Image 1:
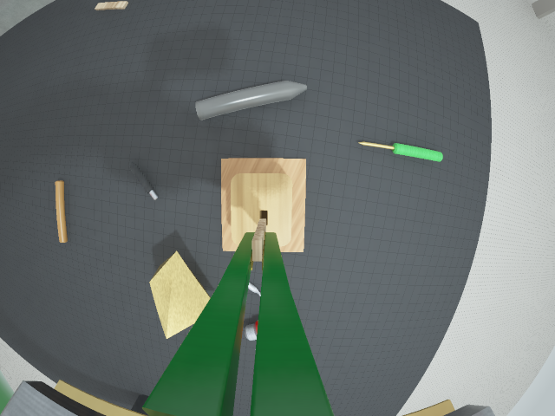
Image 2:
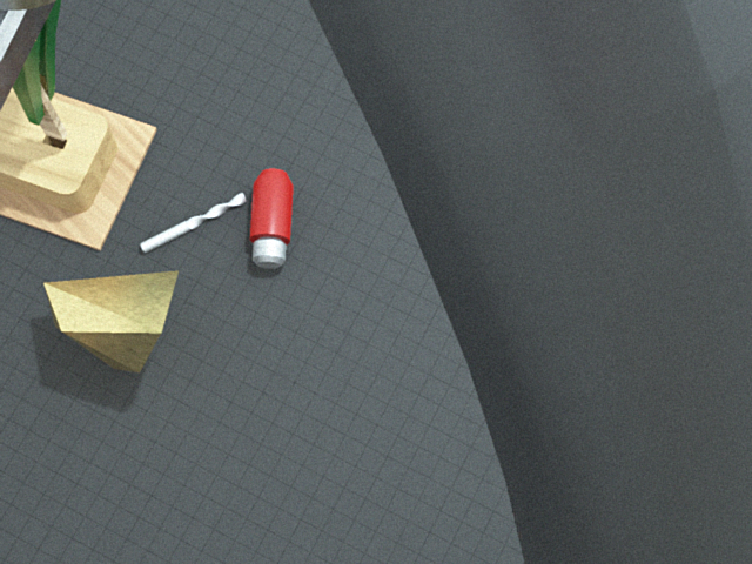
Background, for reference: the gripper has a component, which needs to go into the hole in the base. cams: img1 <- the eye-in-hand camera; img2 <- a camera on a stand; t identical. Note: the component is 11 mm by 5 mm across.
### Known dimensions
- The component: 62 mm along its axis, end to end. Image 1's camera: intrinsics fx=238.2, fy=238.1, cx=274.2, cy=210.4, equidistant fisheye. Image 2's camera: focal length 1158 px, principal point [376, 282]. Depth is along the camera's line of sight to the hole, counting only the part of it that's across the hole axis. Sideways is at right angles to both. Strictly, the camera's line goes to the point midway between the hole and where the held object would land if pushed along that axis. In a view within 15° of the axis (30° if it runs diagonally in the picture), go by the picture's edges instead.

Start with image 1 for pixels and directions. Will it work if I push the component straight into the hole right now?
No. Shift the component 4.0 mm up in the image. Then slide it straight in.
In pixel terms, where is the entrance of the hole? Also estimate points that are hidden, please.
[263, 218]
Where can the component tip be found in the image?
[263, 225]
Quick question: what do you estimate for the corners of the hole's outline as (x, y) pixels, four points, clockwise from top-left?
[259, 210], [267, 210], [267, 225], [259, 225]
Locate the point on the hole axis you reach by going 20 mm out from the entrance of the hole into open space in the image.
[262, 222]
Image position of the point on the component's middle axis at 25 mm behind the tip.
[261, 233]
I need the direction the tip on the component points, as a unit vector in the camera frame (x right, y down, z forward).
[0.00, -0.14, 0.99]
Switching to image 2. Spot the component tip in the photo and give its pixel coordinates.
[56, 133]
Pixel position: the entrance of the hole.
[54, 140]
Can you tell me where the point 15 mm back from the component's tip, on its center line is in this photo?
[49, 121]
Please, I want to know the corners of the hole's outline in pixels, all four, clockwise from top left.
[46, 132], [67, 139], [62, 149], [41, 142]
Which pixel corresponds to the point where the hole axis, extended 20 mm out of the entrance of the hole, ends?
[45, 124]
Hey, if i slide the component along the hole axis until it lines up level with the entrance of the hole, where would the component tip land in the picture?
[61, 143]
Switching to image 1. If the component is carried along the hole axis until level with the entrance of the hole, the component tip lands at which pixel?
[263, 222]
